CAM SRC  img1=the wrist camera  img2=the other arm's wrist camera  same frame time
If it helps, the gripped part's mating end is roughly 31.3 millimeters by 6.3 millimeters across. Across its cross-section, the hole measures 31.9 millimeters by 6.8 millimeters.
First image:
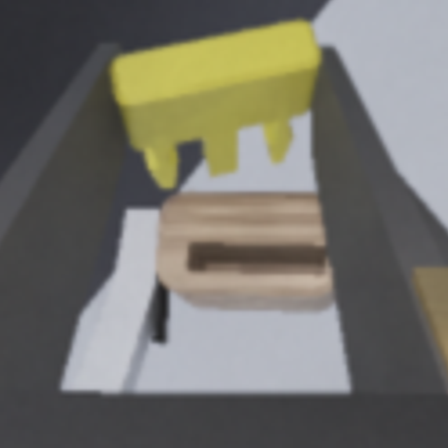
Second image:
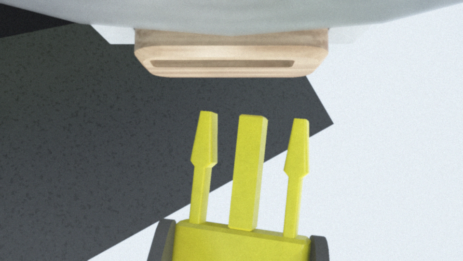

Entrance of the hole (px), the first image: (256, 258)
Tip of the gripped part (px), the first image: (220, 162)
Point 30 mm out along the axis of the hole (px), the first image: (243, 231)
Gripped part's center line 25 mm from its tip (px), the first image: (218, 121)
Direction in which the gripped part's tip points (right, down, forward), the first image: [0.00, 0.41, 0.91]
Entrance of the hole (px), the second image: (222, 63)
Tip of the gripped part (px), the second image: (254, 116)
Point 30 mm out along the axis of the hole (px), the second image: (222, 199)
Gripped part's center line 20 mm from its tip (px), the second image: (246, 192)
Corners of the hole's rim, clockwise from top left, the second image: (148, 60), (295, 60), (291, 67), (153, 67)
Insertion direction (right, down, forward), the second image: [0.00, -0.99, 0.10]
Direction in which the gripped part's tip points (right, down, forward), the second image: [0.10, -0.99, 0.05]
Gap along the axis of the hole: 9 mm
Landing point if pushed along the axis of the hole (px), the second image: (253, 81)
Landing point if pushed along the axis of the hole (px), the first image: (225, 173)

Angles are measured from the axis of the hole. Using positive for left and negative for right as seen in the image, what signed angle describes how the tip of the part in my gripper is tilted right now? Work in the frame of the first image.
6°

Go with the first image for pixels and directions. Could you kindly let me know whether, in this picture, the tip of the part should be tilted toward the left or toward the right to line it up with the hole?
The tip should be tilted toward the right.

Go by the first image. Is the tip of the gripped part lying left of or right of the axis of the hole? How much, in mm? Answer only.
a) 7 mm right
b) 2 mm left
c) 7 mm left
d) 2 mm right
c

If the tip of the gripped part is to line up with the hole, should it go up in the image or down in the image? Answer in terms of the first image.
Down

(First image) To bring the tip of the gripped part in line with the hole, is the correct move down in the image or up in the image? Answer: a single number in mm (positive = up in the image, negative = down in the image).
-20

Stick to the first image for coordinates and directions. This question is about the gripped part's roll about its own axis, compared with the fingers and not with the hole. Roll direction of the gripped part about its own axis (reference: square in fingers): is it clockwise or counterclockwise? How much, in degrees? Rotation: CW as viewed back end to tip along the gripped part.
Counterclockwise, 13 deg

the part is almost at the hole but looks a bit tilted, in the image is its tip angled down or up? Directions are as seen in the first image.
its tip is angled down.

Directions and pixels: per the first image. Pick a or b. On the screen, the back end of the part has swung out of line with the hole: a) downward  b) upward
b

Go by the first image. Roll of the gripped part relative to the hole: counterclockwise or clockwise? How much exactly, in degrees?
Counterclockwise, 15 deg

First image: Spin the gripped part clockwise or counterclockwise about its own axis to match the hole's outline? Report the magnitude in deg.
Clockwise, 15 deg

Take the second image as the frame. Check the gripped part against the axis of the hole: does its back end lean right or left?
Left

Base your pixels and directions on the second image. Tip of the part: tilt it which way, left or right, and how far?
6° to the left

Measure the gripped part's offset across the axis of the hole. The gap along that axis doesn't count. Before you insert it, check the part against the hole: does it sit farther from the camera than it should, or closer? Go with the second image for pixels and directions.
Farther

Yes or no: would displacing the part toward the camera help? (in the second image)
Yes
